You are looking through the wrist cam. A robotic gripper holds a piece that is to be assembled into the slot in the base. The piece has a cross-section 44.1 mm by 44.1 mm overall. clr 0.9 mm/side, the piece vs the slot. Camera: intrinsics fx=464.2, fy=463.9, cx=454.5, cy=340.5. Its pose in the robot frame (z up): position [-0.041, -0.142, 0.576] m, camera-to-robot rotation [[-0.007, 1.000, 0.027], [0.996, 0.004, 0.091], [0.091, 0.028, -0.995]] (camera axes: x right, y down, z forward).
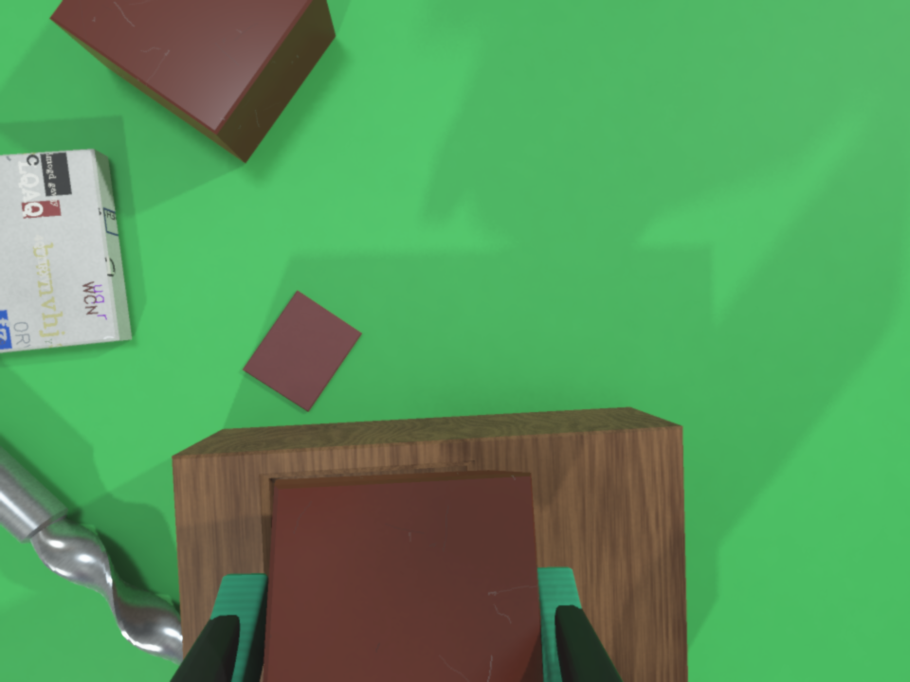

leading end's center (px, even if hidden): (389, 591)
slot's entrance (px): (373, 571)
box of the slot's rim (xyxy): [266, 467, 475, 678]
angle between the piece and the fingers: 56 degrees
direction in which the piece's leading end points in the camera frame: [-0.34, 0.23, 0.91]
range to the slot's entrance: 12.2 cm
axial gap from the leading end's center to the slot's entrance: 17.2 mm
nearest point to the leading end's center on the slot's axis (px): (366, 617)
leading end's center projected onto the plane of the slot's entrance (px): (393, 549)
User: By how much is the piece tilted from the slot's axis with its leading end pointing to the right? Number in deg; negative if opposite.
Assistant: -13
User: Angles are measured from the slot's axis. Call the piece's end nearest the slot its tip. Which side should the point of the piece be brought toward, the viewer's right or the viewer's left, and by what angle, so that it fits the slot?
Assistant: The viewer's right, 13°
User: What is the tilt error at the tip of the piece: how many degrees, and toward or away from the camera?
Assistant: 17° away from the camera
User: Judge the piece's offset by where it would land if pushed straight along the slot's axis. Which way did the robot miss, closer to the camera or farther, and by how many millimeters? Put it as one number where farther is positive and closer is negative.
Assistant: -5.6 mm
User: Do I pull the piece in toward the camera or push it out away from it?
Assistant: Push it out away from the camera, 5.6 mm.
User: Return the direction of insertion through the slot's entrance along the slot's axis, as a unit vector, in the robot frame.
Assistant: [0.00, 0.00, -1.00]
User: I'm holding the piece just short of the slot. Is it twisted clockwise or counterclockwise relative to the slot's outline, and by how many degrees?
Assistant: Clockwise, 4 degrees.
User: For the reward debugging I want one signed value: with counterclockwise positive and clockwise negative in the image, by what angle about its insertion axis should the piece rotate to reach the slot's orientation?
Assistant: 4°
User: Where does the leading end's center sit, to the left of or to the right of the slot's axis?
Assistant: right
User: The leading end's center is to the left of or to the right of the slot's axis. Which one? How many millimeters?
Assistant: 3.9 mm right
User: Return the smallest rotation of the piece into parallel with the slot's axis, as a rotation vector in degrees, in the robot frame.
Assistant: [15, 15, 0]
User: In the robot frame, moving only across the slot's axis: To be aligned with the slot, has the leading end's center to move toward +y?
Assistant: no
